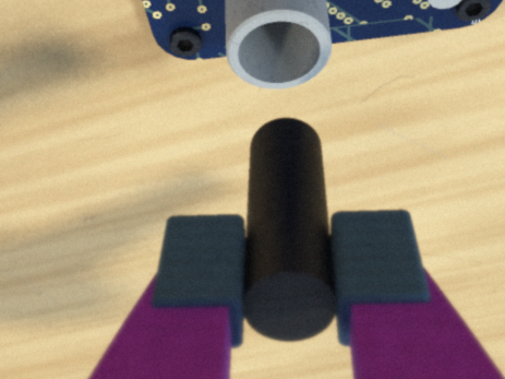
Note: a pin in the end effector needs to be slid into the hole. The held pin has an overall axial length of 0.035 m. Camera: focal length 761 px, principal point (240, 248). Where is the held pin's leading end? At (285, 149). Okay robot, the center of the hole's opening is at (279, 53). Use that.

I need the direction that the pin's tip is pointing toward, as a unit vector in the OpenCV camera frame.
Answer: [0.03, -0.62, 0.79]
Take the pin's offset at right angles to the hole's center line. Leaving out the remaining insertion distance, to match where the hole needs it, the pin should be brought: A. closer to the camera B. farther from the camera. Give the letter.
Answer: A
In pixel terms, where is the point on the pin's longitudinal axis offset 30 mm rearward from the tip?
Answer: (288, 279)
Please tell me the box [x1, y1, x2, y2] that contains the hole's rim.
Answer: [237, 21, 320, 83]
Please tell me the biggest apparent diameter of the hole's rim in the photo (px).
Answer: 82 px
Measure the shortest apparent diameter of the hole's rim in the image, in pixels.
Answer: 61 px
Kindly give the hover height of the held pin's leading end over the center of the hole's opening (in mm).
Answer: 13.8 mm
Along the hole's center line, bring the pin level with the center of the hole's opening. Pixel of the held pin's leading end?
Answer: (280, 81)
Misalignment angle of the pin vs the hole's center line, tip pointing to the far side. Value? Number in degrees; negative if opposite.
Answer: +20
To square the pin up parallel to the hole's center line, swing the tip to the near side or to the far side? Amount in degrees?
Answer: near side, 20 deg
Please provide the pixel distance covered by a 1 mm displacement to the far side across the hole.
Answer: 4.9
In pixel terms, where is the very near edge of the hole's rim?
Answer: (276, 21)
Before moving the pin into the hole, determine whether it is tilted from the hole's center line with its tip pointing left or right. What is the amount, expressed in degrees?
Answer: right, 1 deg
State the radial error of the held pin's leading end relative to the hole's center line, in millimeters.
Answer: 6.0 mm
